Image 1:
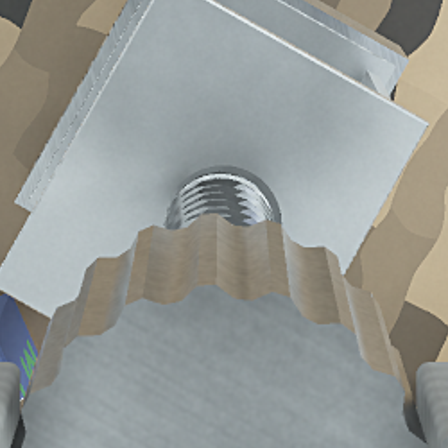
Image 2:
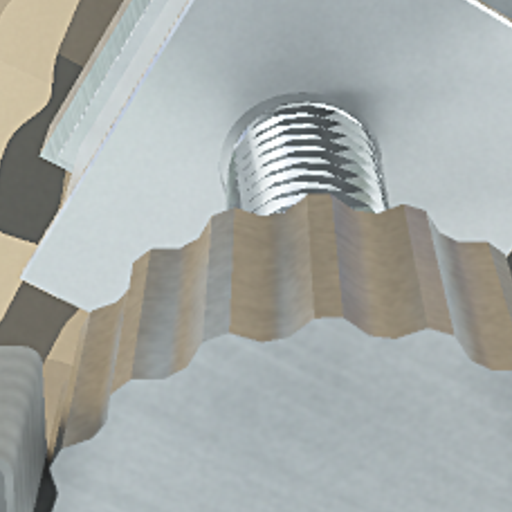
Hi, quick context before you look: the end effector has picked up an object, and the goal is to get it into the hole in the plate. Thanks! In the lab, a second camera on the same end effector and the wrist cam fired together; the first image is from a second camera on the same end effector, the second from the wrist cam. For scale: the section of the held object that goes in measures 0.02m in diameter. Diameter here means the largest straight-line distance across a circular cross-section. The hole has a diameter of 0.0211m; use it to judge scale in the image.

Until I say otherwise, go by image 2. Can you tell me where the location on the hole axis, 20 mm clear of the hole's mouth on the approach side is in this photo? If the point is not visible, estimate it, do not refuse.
(304, 244)

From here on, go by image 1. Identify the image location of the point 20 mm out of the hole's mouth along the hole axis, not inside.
(223, 276)

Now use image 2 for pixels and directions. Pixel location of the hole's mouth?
(300, 167)

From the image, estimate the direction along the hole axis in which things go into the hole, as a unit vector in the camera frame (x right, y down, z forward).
[-0.03, -0.44, 0.90]

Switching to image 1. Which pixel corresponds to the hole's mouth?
(223, 224)

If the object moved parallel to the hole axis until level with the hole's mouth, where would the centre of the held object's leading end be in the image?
(220, 224)

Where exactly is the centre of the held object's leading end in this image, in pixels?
(220, 225)

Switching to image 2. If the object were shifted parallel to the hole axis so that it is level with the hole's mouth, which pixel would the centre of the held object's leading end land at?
(304, 167)

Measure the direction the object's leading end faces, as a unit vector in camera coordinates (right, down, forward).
[-0.03, -0.44, 0.90]

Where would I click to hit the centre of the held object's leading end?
(304, 167)

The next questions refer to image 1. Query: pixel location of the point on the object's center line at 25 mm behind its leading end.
(219, 292)

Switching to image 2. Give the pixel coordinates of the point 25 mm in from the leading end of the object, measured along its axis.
(310, 266)
